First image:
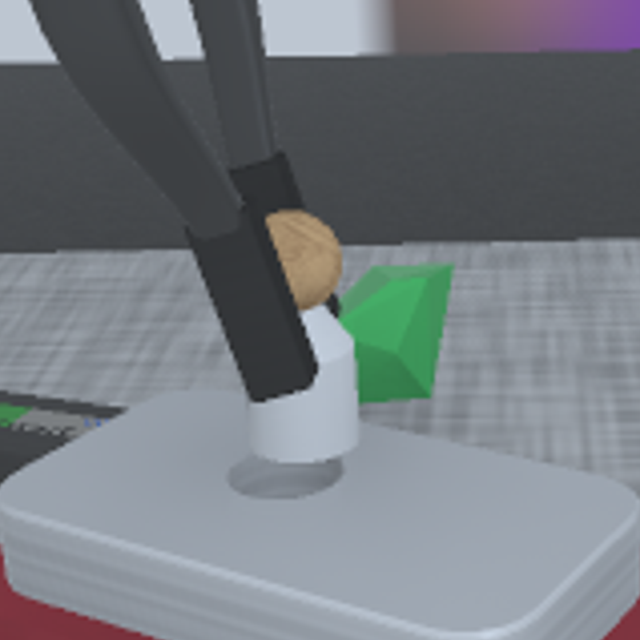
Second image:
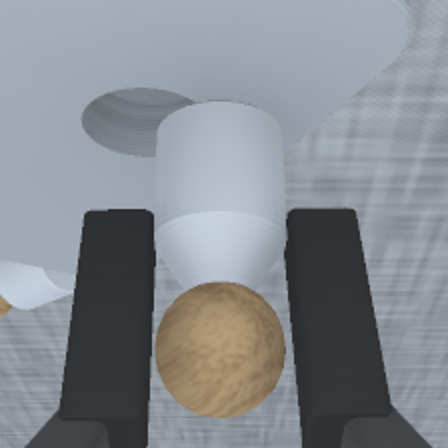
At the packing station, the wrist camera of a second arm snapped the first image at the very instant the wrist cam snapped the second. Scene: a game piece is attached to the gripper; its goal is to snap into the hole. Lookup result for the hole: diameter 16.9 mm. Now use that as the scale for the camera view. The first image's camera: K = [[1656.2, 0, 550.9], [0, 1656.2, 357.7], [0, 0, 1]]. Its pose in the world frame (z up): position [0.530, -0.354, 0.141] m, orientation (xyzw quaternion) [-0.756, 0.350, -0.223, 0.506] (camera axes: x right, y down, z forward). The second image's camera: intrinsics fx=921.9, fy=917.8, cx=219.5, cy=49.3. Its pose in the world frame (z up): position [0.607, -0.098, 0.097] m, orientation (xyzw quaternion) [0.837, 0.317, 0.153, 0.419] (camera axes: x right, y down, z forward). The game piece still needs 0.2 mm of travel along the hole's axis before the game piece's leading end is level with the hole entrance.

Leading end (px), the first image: x=305, y=442
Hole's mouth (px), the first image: x=286, y=472
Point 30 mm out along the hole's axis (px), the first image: x=268, y=279
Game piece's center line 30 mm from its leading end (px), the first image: x=290, y=254
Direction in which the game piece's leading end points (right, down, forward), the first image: [0.02, 0.93, 0.38]
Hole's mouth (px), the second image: x=146, y=124
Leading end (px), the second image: x=219, y=133
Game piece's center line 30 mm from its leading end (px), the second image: x=220, y=359
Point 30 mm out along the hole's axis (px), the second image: x=130, y=351
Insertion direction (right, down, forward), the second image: [0.01, -0.80, 0.60]
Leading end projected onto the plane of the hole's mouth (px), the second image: x=219, y=131
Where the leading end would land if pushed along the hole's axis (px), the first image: x=305, y=443
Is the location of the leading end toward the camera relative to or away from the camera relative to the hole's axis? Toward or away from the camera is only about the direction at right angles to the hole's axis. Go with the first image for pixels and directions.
Away
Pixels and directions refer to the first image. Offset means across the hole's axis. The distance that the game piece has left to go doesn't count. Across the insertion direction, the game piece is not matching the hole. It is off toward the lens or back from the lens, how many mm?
Back from the lens, 9.2 mm.
